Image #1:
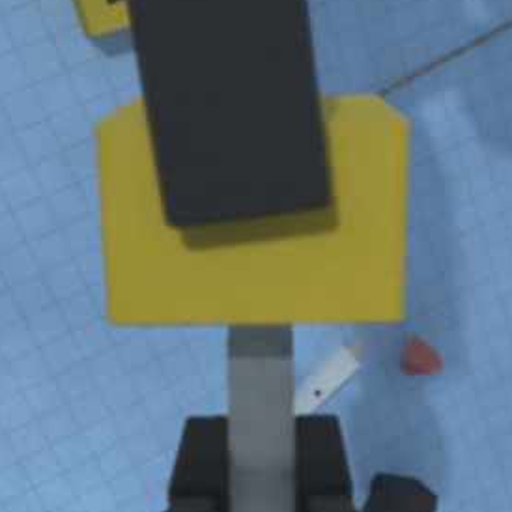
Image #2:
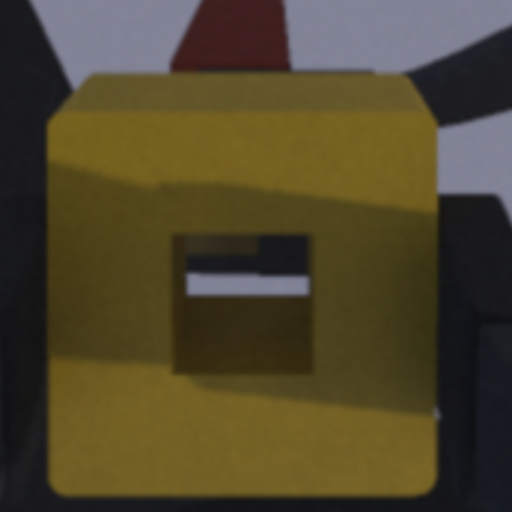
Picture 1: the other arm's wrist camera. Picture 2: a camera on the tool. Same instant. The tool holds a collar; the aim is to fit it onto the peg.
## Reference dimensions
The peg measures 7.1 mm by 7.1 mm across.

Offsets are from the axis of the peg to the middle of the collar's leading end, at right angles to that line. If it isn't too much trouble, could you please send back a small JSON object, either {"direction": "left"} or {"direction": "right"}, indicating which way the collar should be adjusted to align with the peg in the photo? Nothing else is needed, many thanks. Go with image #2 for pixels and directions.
{"direction": "left"}
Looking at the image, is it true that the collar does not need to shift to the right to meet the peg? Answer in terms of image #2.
Yes
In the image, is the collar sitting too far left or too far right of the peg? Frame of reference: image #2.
Right
